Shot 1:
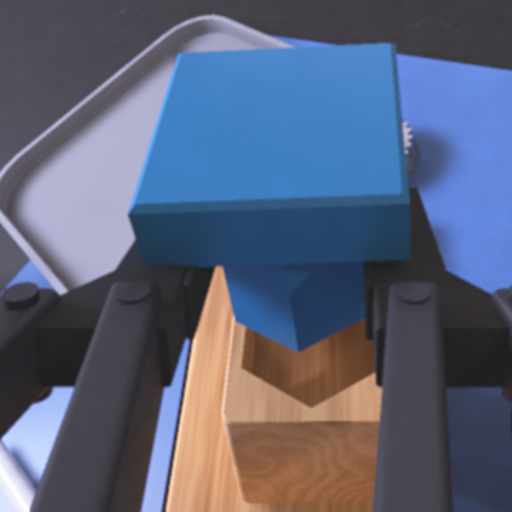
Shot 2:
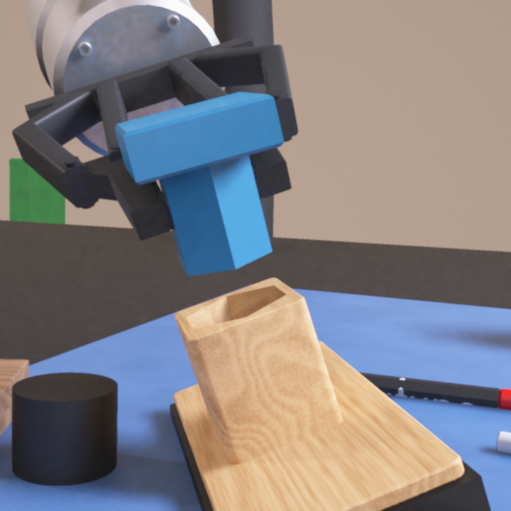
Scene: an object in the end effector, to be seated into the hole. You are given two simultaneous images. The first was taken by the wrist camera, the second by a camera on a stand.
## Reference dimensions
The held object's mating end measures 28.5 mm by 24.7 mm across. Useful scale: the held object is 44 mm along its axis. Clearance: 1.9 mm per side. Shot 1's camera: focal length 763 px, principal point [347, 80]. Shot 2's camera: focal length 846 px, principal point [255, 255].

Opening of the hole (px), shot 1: [313, 330]
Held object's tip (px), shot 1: [302, 288]
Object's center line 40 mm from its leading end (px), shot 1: [280, 131]
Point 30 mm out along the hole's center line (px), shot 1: [309, 240]
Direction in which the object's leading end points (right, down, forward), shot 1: [0.06, 0.80, 0.59]
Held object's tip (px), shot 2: [226, 258]
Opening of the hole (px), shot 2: [235, 306]
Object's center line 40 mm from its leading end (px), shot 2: [191, 123]
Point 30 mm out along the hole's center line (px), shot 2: [202, 209]
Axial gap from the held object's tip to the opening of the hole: 14 mm
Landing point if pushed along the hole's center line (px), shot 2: [241, 304]
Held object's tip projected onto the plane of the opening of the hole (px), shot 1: [305, 328]

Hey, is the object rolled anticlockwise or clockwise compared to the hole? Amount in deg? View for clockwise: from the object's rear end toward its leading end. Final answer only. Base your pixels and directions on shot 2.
0°

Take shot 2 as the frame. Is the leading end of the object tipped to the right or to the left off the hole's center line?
Left

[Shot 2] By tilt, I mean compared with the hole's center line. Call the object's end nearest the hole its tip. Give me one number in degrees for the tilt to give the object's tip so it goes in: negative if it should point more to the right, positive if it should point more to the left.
-4°

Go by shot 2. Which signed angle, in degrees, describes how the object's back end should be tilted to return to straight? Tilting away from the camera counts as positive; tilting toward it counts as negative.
+4°

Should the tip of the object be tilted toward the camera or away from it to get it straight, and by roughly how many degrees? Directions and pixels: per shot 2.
Toward the camera, 4°

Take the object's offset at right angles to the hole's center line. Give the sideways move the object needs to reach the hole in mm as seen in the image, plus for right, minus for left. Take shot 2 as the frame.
-2 mm

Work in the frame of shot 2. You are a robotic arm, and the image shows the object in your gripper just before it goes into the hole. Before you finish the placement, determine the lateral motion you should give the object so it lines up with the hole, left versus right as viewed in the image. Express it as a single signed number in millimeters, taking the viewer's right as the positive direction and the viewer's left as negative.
-2 mm

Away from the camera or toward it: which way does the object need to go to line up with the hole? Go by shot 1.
toward
